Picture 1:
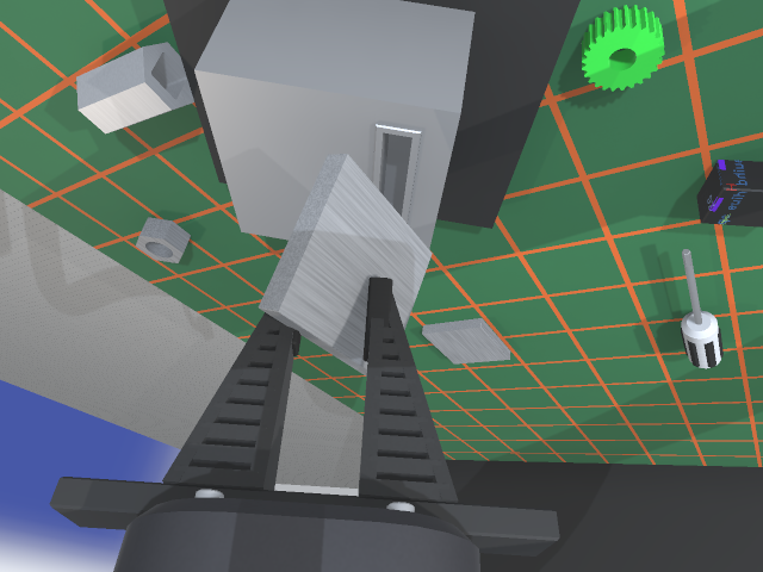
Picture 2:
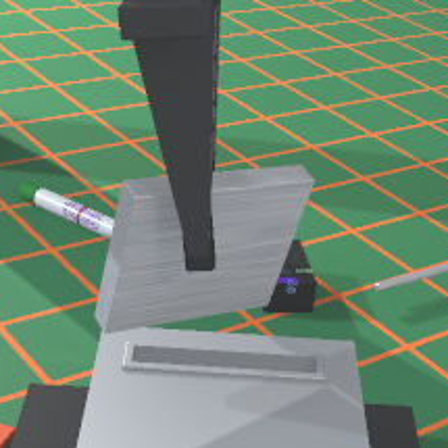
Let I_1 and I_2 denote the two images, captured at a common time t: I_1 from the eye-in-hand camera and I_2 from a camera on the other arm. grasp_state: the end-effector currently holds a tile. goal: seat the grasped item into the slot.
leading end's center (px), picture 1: (385, 208)
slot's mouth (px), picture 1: (391, 195)
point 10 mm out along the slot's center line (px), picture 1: (386, 219)
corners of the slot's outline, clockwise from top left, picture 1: (382, 132), (412, 137), (397, 243), (375, 239)
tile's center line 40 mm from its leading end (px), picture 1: (335, 335)
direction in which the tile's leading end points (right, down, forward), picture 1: [0.34, -0.89, 0.30]
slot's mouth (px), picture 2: (225, 359)
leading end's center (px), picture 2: (184, 310)
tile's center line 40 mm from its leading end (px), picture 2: (219, 193)
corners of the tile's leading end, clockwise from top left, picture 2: (94, 316), (256, 289), (267, 305), (104, 334)
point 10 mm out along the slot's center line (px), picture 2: (227, 329)
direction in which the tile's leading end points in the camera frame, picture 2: [-0.31, 0.64, 0.71]
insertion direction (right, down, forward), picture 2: [-0.11, 0.78, 0.62]
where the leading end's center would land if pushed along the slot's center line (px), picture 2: (183, 356)
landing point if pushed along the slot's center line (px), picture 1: (394, 169)

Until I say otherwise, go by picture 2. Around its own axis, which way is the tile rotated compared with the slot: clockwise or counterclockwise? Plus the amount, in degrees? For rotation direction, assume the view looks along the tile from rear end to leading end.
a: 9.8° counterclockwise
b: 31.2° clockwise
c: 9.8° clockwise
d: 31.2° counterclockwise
d

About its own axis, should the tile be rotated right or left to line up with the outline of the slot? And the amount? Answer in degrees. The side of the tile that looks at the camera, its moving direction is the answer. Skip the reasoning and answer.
left, 31.2°

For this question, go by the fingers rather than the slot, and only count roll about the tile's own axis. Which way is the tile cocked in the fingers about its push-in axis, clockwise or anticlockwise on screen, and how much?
anticlockwise, 34.0°

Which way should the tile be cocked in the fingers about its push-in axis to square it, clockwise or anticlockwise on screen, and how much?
clockwise, 34.0°

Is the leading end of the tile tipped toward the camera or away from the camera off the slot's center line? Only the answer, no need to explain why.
away

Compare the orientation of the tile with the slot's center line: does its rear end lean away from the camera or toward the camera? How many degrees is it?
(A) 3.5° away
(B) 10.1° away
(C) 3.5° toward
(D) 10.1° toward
D

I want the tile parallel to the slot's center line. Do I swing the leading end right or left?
right

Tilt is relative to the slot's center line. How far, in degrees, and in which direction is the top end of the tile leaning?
11.1° to the right
